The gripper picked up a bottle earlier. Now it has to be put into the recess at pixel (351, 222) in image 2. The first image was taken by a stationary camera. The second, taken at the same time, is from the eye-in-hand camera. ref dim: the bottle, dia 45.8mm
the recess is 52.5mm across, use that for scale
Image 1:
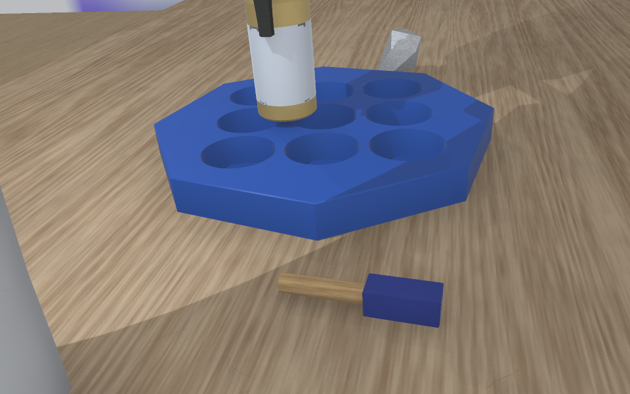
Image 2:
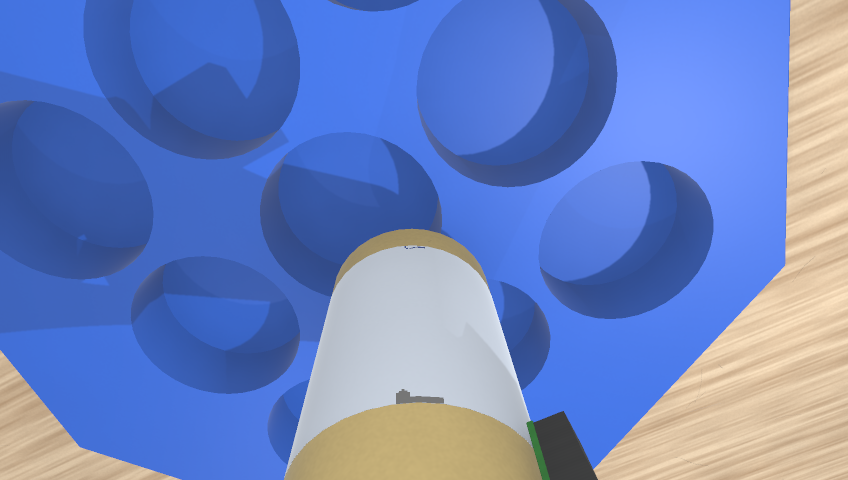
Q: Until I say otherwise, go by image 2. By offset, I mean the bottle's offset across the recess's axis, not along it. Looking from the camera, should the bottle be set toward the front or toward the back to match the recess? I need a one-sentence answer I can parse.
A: It should be set toward the front.
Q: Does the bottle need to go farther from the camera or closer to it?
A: Closer to the camera, by 19.6 mm.
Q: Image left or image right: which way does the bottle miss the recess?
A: Image right
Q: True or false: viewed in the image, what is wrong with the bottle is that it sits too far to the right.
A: True
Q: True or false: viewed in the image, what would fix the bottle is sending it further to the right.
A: False
